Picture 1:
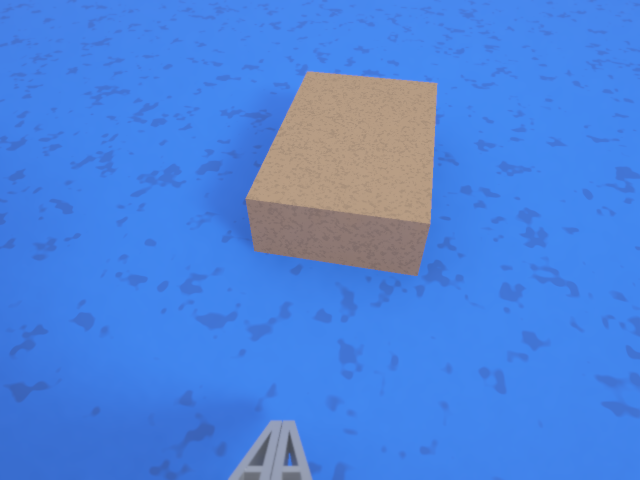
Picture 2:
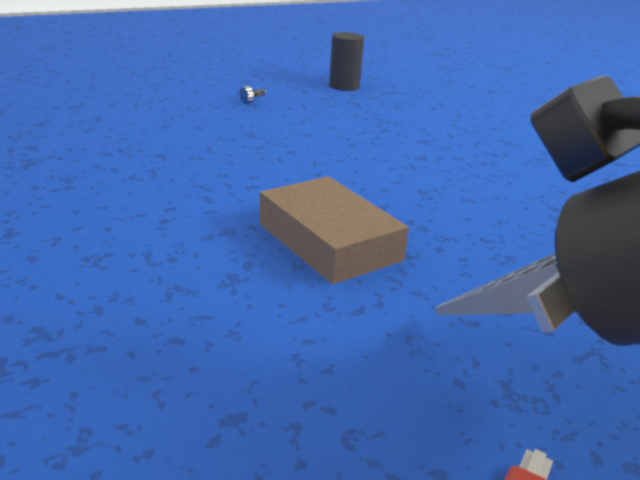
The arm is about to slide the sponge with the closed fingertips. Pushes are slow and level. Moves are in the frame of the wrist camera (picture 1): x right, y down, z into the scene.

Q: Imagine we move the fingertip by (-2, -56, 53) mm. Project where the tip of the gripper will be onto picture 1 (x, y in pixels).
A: (290, 217)

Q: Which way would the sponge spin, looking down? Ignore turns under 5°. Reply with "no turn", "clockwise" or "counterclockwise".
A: clockwise

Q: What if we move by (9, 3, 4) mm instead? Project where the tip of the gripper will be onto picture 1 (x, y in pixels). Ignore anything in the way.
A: (317, 435)
